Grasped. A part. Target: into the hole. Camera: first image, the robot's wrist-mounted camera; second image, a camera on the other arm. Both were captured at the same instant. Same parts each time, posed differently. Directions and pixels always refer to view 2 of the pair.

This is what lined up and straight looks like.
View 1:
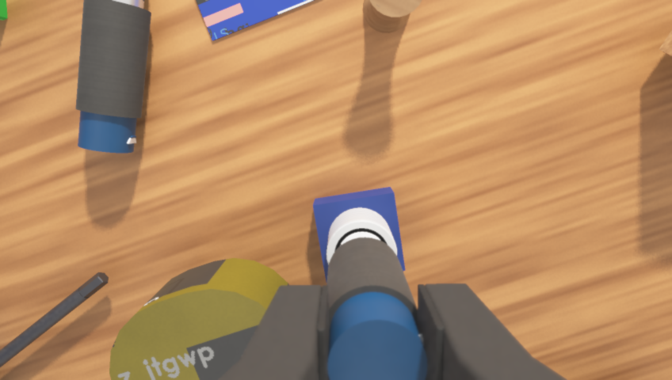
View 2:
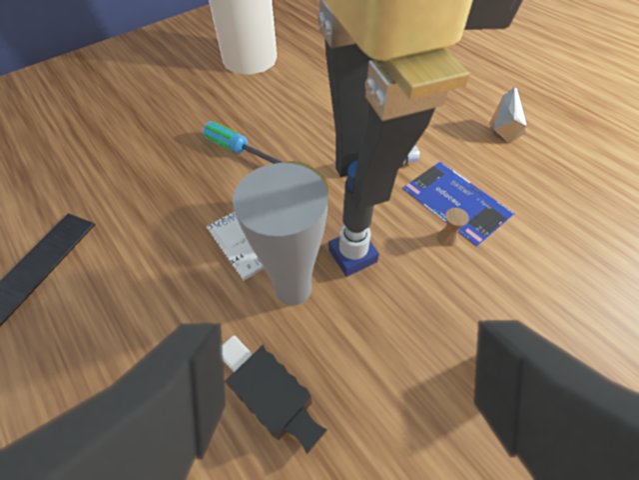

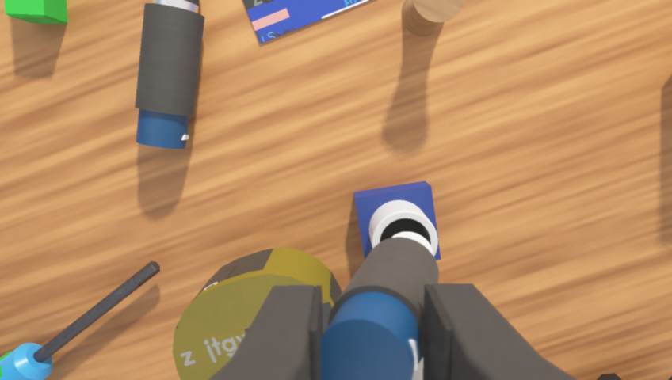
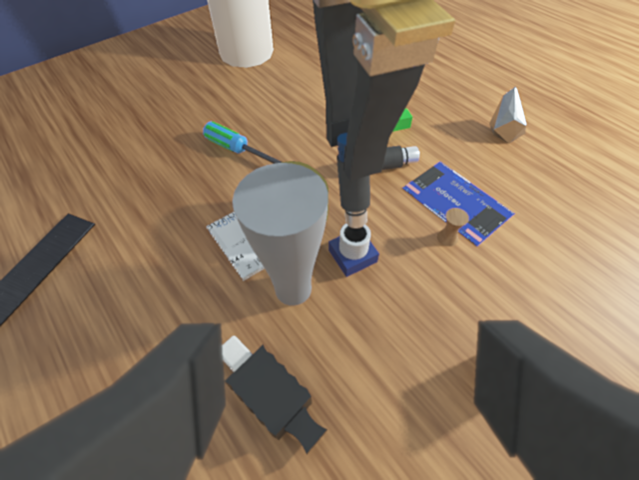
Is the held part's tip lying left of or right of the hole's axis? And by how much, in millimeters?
left, 0.3 mm
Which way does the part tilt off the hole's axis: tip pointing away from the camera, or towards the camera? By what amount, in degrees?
towards, 13.4 deg
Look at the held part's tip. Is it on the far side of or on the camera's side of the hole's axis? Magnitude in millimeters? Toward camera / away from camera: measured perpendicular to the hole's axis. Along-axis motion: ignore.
far side, 0.7 mm
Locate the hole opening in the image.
(355, 232)
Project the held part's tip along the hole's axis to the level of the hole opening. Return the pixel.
(355, 232)

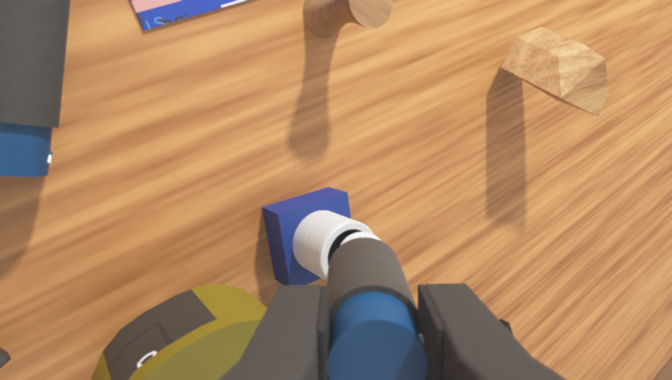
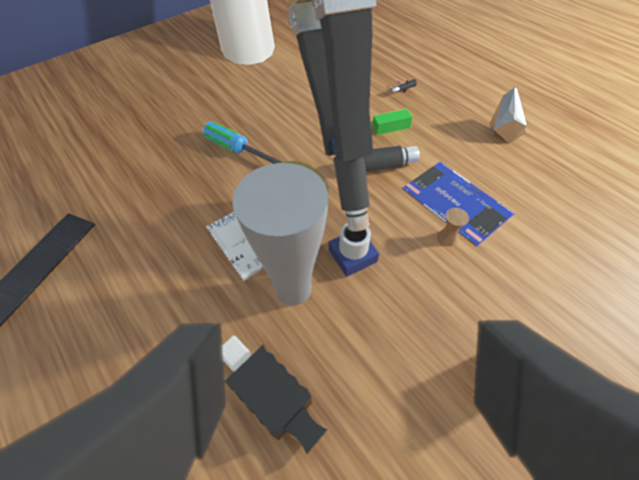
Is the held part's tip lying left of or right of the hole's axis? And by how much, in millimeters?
right, 1.7 mm
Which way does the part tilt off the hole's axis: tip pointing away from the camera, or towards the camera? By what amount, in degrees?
towards, 31.1 deg
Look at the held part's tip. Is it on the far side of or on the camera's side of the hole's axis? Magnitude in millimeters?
far side, 1.0 mm
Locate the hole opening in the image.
(355, 232)
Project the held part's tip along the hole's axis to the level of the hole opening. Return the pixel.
(357, 232)

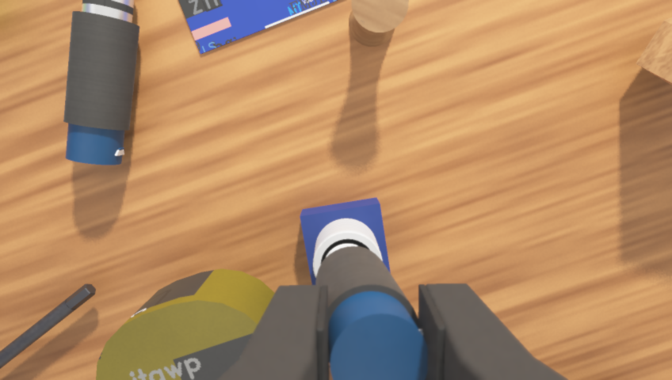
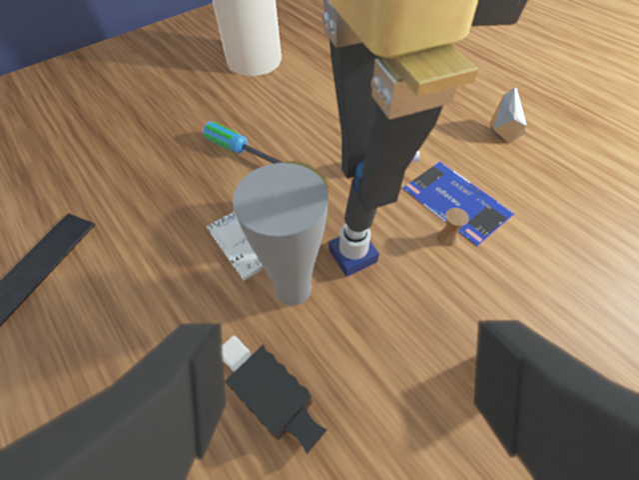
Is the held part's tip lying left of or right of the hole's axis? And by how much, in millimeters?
left, 0.1 mm
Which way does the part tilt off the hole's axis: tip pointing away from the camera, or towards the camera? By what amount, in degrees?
away, 1.6 deg
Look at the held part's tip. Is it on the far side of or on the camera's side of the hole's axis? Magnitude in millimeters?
far side, 0.2 mm
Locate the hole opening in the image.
(355, 232)
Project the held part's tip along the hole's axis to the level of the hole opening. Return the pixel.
(355, 232)

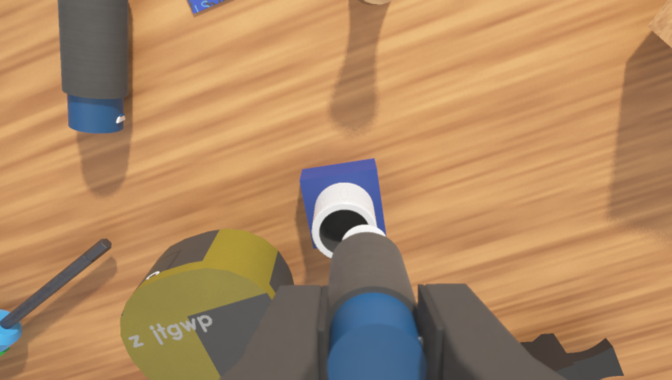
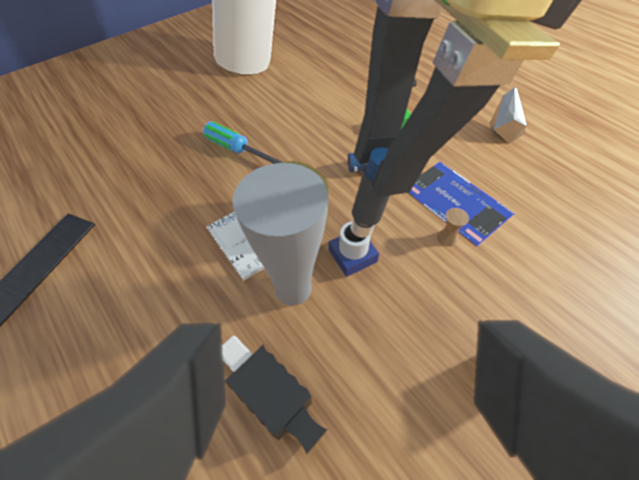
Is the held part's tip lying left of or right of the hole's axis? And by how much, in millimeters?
right, 4.0 mm
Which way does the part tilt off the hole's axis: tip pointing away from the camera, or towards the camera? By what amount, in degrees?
towards, 5.2 deg
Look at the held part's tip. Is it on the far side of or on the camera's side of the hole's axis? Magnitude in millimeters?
camera's side, 5.2 mm
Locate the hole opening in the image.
(355, 232)
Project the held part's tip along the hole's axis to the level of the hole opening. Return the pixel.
(359, 239)
